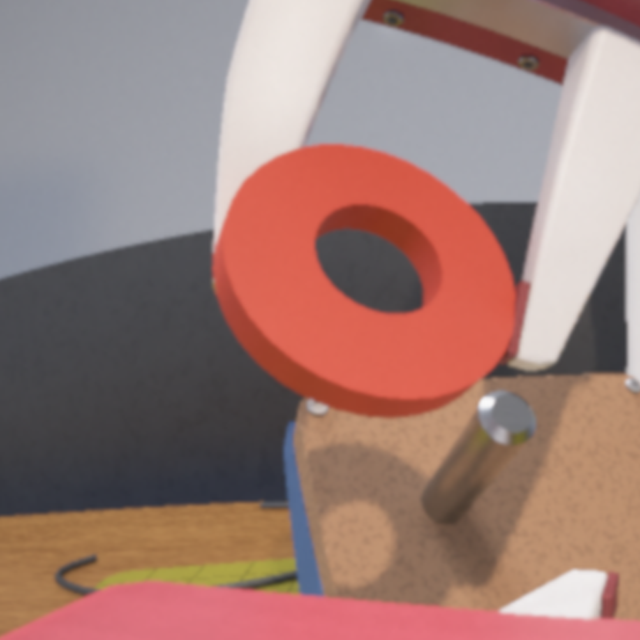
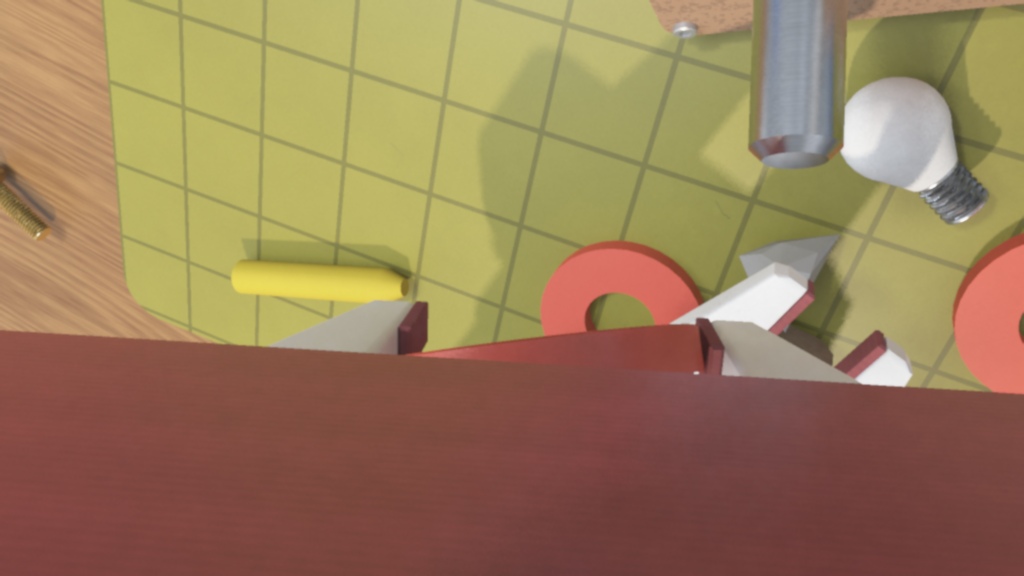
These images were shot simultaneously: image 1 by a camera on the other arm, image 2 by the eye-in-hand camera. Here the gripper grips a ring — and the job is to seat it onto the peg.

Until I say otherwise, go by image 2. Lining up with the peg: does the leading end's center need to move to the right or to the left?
right

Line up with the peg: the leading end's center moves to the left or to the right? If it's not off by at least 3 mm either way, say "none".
right

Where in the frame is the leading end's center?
(521, 347)

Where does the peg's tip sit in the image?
(794, 160)

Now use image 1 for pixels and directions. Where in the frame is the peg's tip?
(511, 412)

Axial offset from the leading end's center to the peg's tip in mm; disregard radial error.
30.0 mm

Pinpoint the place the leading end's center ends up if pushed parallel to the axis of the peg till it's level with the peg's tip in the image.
(333, 376)

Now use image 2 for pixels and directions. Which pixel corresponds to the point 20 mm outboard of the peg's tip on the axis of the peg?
(791, 294)

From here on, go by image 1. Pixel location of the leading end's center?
(364, 280)

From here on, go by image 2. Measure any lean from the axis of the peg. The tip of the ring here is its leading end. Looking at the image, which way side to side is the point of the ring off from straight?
Left

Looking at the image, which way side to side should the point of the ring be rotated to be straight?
Right

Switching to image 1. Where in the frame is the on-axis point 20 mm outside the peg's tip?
(550, 363)

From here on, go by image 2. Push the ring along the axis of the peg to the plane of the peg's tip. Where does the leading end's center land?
(533, 150)

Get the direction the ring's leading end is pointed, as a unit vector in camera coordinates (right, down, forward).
[-0.12, -0.99, 0.11]

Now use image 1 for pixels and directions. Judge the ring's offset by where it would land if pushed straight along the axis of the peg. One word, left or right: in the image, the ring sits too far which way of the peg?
left

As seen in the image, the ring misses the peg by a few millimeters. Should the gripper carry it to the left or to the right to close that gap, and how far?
To the right, 36.7 mm
